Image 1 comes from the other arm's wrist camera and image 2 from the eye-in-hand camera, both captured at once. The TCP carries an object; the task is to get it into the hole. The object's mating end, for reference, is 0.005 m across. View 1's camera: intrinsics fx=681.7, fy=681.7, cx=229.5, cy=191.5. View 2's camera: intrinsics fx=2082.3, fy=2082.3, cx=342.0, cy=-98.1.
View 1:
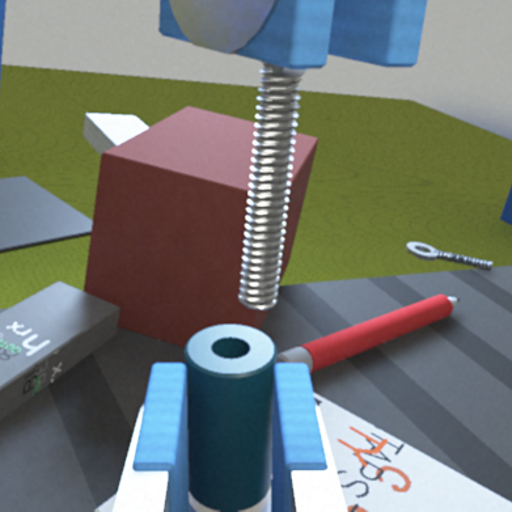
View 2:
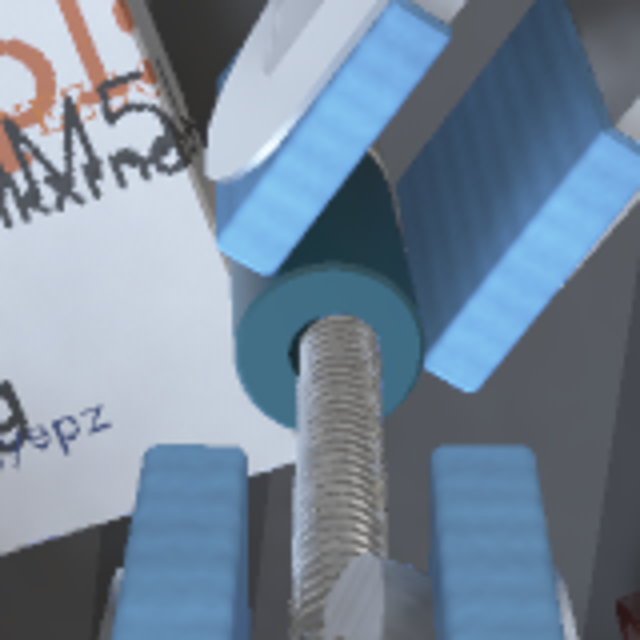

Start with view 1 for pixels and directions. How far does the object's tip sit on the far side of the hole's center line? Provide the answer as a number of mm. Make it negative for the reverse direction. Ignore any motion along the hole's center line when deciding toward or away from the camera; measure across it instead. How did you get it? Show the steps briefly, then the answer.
View 1: tip at (257, 301), hole at (230, 347)
View 2: tip at (340, 348), hole at (330, 353)
Let g be the gap along the axis, d the offset away from view 1's camera, and s the offset to the right in view 1
s ≈ 3.4 mm
In view 1 it looks 5.8 mm out along the axis: 0.84 g + 0.55 d - 0.01 s = 5.8
In view 2 it looks 0.7 mm across the axis (right is positive): -0.69 d - 0.73 s = 0.7
Solving: g = 10.0 mm, d = -4.6 mm
Answer: -4.6
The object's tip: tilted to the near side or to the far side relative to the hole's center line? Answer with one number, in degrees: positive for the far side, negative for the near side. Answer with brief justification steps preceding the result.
If it were straight, the object would be seen about 61° from end-on
It's seen about 63° from end-on
Its back end leans 63 - 61 = 2° to the far side, so its tip points to the near side
Answer: -2
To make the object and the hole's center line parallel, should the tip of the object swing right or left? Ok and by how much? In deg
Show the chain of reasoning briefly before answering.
Tip at (257, 301)
20 mm back along its center line: (273, 151)
If it were straight, that would be at (262, 152)
The difference has a component of 11.1 px right
At about 8.43 px/mm, that's 11.1 / 8.43 = 1.3 mm
Its back end leans asin(1.3 / 20) = 4° that way, so its tip points left
Answer: 4° right
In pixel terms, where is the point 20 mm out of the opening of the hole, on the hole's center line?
(233, 215)
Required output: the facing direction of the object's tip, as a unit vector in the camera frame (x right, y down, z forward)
[-0.08, 0.95, 0.31]
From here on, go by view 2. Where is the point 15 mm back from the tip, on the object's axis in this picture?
(340, 479)
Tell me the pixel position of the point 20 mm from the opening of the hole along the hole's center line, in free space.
(354, 521)
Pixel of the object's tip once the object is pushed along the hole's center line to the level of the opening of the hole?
(329, 274)
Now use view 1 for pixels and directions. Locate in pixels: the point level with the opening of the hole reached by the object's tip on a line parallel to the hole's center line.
(255, 367)
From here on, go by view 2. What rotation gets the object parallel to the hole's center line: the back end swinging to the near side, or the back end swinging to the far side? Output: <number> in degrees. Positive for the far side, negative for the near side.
1
